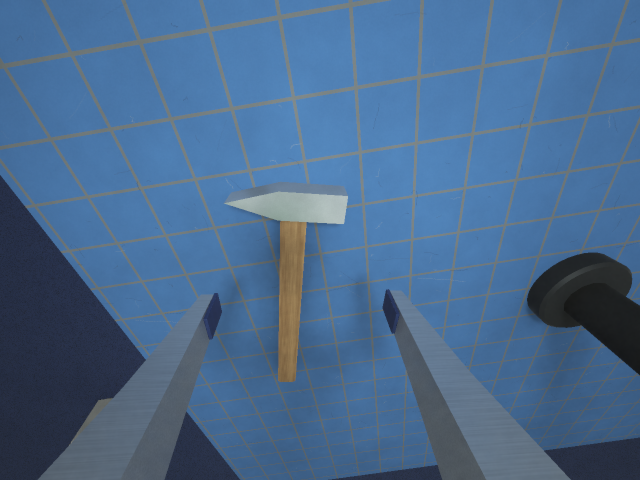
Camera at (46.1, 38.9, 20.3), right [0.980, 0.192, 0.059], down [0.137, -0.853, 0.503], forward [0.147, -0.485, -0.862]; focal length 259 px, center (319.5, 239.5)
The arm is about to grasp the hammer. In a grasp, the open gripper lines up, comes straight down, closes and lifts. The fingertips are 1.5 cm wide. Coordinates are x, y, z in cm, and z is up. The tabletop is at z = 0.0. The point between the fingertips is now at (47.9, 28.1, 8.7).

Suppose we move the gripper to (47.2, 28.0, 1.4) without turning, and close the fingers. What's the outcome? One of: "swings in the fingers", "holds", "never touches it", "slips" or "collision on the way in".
holds

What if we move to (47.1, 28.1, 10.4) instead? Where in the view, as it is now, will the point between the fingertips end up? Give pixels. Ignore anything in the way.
(288, 321)

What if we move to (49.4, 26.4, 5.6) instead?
(319, 291)
